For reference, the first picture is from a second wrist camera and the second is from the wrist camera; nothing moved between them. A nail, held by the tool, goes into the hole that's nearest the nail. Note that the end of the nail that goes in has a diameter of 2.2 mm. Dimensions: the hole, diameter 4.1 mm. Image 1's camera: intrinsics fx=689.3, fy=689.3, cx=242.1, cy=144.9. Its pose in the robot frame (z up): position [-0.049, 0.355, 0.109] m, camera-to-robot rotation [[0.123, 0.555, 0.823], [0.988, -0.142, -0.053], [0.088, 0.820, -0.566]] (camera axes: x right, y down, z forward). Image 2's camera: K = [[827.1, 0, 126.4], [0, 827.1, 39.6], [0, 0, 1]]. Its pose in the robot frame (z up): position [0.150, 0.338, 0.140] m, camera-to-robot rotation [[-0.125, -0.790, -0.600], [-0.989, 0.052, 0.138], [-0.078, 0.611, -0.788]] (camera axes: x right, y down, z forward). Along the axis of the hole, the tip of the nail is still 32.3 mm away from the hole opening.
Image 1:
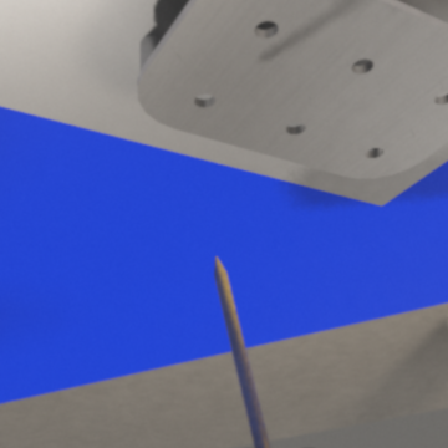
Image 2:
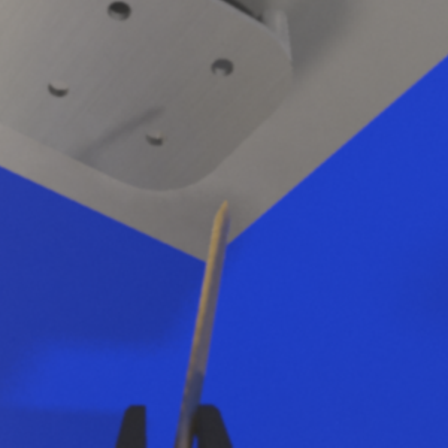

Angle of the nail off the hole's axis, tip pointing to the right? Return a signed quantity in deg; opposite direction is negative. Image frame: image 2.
8.7

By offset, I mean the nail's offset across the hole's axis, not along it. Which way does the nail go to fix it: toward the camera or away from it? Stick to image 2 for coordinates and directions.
Away from the camera, 1.4 mm.

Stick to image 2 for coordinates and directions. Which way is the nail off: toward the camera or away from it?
Toward the camera, 1.4 mm.
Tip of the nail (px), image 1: [216, 256]
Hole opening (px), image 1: [204, 100]
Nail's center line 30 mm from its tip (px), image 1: [260, 439]
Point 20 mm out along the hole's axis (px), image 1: [211, 189]
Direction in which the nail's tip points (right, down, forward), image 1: [-0.23, -0.77, 0.59]
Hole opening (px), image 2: [222, 67]
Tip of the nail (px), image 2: [226, 201]
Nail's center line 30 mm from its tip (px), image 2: [192, 396]
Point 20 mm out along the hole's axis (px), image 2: [224, 147]
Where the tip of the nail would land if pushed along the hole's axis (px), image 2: [223, 61]
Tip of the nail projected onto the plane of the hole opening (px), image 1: [205, 105]
